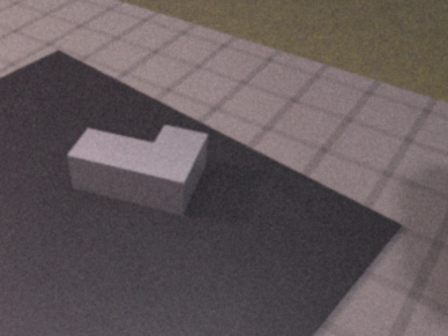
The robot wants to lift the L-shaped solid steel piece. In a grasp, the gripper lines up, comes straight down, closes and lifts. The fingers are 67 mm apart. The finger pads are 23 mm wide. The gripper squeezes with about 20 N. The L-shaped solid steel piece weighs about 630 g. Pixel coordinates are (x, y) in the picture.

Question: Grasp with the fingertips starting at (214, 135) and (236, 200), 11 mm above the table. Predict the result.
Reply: It slips out as the fingers close.
